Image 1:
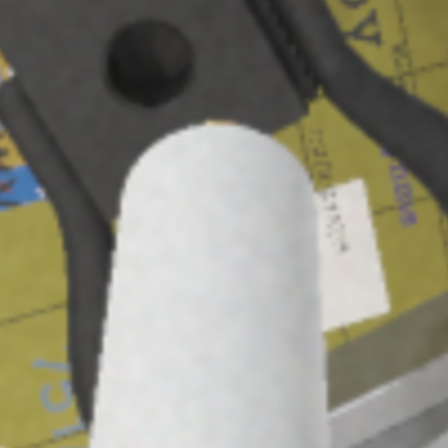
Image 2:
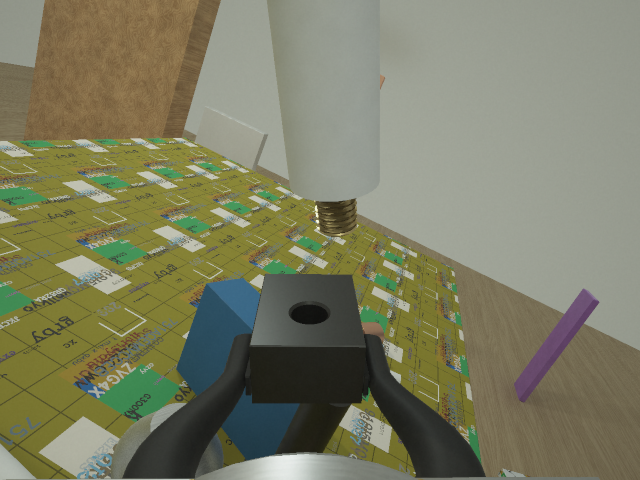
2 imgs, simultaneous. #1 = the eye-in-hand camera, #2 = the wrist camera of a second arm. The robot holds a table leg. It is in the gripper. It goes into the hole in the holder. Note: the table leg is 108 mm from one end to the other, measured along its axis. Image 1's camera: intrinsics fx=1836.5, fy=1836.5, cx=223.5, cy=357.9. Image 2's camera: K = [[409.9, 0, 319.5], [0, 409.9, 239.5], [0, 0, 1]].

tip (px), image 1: (221, 159)
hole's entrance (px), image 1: (149, 67)
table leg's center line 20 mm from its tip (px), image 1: (217, 251)
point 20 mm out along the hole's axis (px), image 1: (142, 112)
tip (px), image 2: (337, 227)
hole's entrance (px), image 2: (309, 312)
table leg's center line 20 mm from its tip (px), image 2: (332, 147)
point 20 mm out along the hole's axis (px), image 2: (310, 248)
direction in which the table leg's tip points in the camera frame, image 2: [0.08, 0.85, 0.52]
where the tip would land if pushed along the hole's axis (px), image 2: (333, 326)
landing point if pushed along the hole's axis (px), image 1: (221, 88)

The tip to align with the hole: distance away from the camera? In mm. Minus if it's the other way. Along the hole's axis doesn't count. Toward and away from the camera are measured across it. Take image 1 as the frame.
-2

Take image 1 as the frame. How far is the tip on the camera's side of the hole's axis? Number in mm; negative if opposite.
-2

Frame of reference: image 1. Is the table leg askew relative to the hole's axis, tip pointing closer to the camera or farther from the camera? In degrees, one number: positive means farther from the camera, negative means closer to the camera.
-10

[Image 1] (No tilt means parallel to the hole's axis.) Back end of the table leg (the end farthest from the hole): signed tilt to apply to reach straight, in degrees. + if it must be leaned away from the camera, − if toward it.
-10°

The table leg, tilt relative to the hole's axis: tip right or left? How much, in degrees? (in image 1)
0°

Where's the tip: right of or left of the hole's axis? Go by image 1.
right

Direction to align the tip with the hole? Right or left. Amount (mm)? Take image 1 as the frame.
9 mm left
